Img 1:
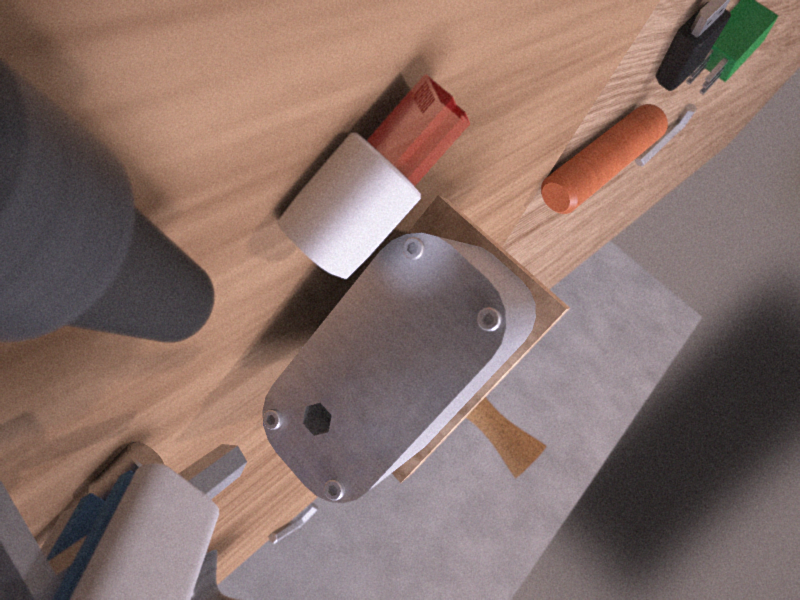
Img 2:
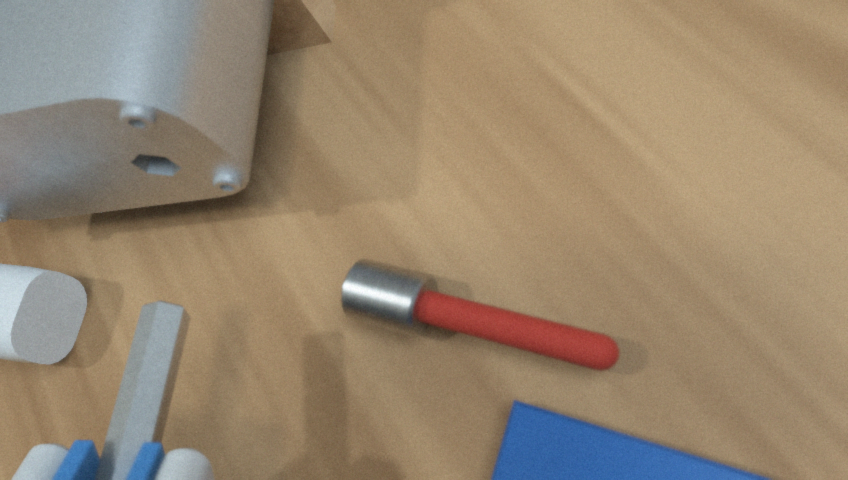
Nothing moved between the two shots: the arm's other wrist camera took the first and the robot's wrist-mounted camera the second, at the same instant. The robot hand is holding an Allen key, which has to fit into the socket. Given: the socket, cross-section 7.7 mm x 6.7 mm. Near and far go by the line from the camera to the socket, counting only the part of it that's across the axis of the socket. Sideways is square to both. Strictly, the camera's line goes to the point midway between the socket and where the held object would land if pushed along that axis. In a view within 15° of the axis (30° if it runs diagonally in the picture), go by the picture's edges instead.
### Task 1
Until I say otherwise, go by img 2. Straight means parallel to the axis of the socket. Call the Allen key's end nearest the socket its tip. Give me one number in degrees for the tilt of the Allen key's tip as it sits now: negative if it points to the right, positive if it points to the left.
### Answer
-4°

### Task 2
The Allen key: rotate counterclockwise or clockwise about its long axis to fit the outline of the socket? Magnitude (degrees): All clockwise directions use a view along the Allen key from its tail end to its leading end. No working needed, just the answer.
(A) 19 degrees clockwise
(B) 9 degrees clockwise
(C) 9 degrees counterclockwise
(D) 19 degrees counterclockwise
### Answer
D

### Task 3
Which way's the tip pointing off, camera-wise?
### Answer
Away from the camera.

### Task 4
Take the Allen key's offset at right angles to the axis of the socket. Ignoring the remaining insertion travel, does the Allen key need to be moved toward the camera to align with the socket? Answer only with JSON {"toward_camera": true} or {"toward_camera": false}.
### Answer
{"toward_camera": false}

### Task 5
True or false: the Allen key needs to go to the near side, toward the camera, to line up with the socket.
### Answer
False
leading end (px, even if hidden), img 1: [232, 459]
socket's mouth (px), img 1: [317, 419]
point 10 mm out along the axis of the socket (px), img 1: [292, 429]
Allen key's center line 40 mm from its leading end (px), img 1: [53, 591]
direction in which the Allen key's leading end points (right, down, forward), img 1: [0.29, -0.16, 0.94]
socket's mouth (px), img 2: [156, 165]
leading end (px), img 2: [167, 308]
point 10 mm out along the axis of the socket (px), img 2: [144, 223]
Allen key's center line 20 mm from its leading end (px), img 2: [131, 449]
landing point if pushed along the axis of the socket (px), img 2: [192, 165]
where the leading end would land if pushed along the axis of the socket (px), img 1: [297, 430]
